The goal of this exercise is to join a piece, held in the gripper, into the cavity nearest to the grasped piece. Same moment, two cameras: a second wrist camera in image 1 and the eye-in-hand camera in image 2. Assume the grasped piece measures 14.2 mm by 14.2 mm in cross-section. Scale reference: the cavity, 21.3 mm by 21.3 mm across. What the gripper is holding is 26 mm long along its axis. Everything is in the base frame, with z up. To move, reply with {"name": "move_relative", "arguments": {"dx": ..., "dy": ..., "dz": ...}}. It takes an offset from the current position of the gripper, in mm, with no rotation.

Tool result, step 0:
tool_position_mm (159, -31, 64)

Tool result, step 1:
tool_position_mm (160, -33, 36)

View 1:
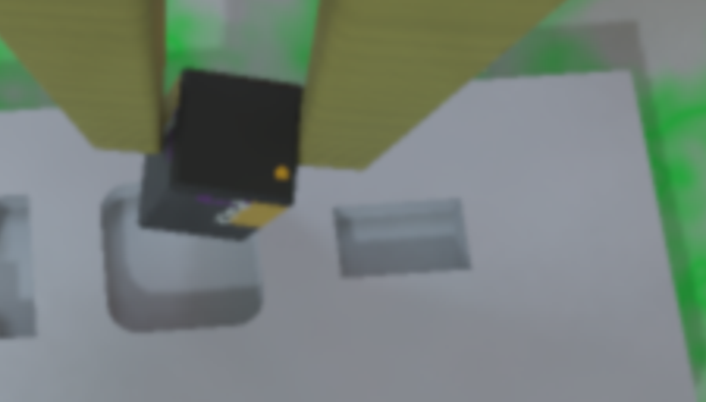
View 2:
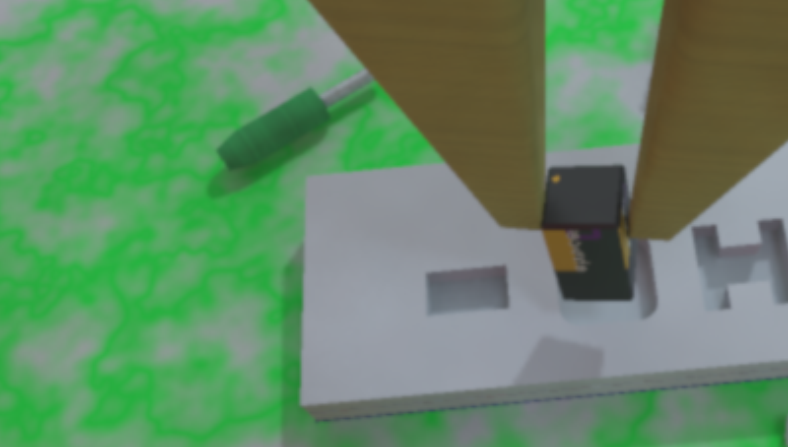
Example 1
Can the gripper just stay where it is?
{"name": "move_relative", "arguments": {"dx": 0, "dy": 0, "dz": 0}}
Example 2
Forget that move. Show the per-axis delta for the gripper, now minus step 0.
(1, -2, -28)
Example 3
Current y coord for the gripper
-33 mm
